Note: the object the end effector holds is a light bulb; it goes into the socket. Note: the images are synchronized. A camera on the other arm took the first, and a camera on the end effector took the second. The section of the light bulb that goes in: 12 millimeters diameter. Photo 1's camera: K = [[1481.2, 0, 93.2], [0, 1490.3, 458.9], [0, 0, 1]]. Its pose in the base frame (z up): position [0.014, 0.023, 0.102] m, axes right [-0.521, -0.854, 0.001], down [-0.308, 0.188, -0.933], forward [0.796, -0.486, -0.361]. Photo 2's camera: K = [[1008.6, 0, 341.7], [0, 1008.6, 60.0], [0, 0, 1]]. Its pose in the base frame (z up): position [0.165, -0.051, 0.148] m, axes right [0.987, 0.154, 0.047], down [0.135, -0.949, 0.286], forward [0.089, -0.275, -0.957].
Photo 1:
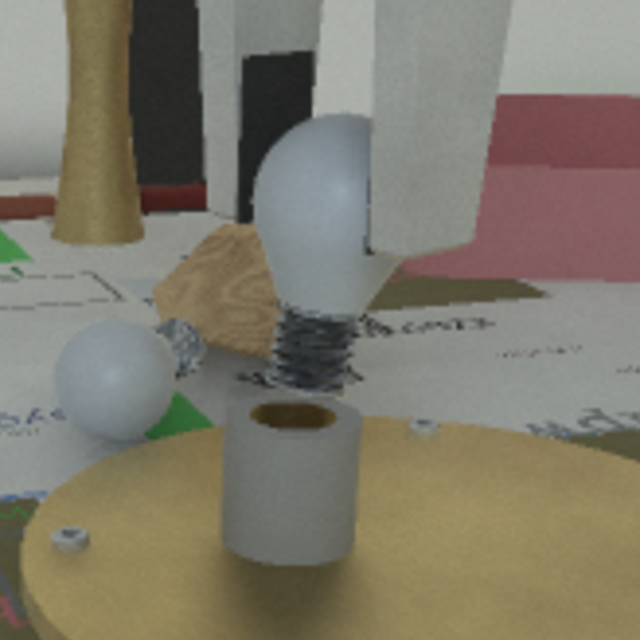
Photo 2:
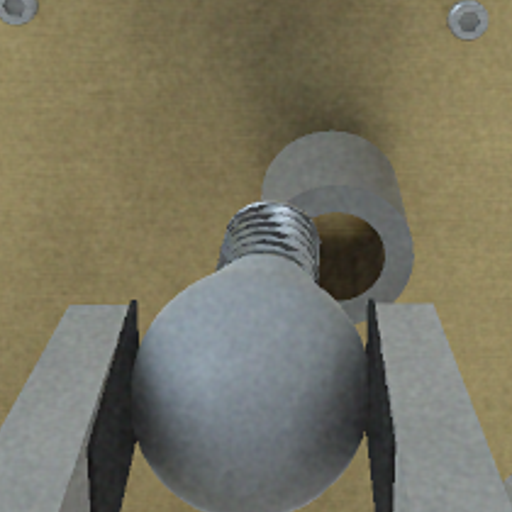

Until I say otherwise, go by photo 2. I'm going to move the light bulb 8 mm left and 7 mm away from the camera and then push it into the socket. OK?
No. That move goes the wrong way. Swing the light bulb's rear end 4° right and 7° toward the camera, pivoting on its leading end. Shift the light bulb 8 mm right and 7 mm away from the camera. Then guide it straight in.
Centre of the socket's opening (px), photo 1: (293, 415)
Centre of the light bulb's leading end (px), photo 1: (304, 386)
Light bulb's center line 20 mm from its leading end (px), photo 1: (330, 247)
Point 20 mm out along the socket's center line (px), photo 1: (300, 286)
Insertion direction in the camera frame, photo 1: [0.00, 0.93, 0.36]
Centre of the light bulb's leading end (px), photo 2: (272, 238)
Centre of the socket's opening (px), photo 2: (335, 257)
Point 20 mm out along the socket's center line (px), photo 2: (343, 340)
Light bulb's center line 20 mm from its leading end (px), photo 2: (257, 346)
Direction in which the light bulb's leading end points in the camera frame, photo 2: [0.01, -0.40, 0.92]
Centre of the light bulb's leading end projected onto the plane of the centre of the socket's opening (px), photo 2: (273, 209)
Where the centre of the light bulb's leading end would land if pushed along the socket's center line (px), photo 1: (301, 440)
